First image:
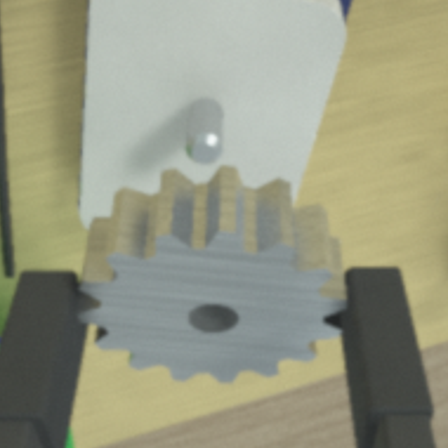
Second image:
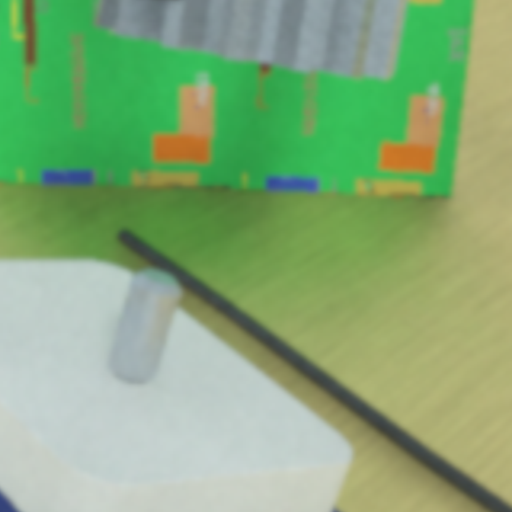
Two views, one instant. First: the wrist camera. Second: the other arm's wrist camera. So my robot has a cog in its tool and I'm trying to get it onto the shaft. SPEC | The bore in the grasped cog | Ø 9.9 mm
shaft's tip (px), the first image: [204, 153]
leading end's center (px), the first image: [214, 256]
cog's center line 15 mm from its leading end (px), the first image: [213, 317]
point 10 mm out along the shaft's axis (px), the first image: [202, 176]
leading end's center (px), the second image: [244, 47]
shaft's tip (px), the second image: [158, 276]
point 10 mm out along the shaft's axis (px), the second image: [173, 226]
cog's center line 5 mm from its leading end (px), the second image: [249, 18]
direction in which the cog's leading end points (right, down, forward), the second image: [-0.14, 0.91, 0.38]
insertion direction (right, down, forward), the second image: [-0.23, 0.85, 0.47]
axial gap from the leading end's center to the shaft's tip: 46.6 mm
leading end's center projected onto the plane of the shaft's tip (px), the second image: [171, 294]
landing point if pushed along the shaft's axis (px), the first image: [218, 130]
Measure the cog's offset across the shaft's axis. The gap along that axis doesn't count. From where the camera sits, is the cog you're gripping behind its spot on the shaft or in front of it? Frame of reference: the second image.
In front
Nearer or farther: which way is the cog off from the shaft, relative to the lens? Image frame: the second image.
Nearer
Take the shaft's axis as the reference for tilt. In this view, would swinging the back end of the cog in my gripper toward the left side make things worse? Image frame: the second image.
Yes
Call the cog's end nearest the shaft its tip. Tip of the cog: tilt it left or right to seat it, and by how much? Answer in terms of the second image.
Left by 7°
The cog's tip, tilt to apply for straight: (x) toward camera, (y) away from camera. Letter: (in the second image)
y
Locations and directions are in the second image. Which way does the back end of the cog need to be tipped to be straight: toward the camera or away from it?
The back end needs to be tipped toward the camera.
